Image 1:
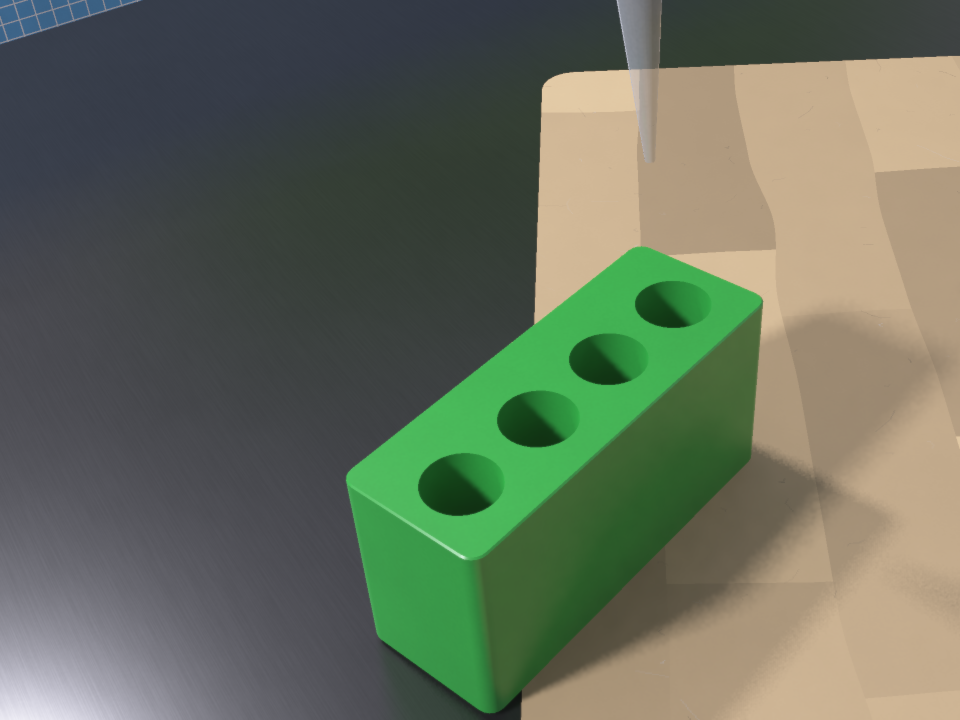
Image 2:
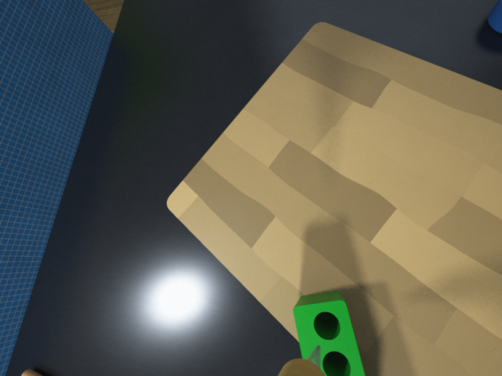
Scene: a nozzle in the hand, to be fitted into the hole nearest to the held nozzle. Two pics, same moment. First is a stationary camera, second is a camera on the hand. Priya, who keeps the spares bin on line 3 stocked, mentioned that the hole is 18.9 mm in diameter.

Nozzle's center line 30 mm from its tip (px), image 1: [641, 37]
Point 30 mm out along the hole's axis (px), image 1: [675, 202]
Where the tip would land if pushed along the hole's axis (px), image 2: [319, 329]
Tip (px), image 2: [318, 347]
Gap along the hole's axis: 4.02 cm
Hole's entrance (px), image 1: [673, 303]
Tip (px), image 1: [650, 160]
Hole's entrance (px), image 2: [326, 325]
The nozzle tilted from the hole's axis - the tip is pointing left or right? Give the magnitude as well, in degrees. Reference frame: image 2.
Right, 6 degrees
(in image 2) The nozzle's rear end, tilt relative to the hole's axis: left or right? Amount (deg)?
Left, 6 degrees
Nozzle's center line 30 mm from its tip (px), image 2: [311, 367]
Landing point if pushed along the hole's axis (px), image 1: [649, 298]
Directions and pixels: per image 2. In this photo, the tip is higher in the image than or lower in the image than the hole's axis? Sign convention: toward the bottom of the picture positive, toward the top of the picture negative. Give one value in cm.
0.27
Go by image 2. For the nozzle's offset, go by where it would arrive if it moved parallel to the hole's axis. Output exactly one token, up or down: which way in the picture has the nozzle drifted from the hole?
down
